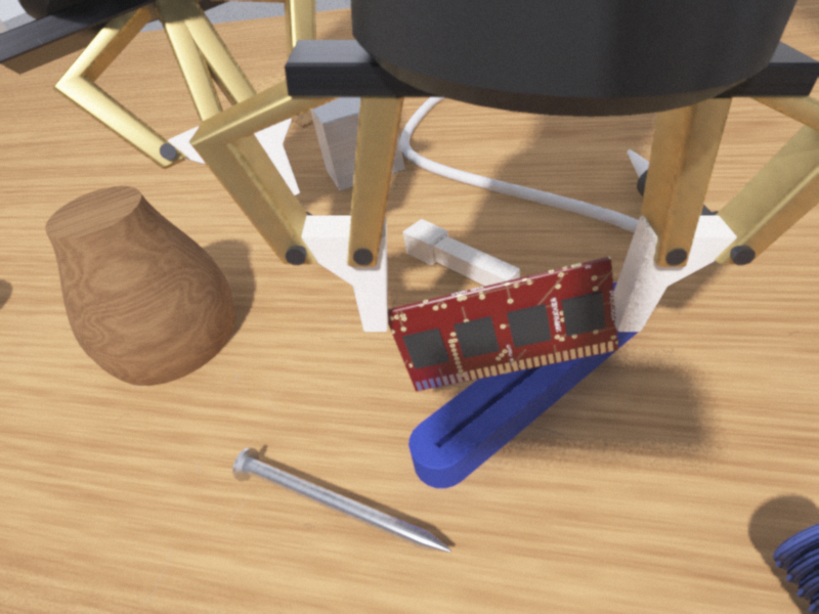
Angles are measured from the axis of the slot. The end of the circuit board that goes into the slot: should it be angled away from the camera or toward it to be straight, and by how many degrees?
Away from the camera, 4°

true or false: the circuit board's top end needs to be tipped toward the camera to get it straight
true

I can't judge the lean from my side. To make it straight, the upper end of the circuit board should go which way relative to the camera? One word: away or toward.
toward

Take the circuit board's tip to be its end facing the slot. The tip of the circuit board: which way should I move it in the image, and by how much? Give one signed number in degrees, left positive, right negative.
9°

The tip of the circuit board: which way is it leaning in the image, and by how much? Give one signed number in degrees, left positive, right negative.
-9°

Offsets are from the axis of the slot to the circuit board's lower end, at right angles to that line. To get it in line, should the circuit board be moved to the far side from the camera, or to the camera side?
To the far side from the camera, 4.4 mm.

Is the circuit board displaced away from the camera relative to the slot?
No

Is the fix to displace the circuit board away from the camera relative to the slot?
Yes

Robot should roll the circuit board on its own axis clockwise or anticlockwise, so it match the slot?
anticlockwise

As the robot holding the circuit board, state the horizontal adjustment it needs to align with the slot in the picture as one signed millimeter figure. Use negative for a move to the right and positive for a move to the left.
+1.6 mm
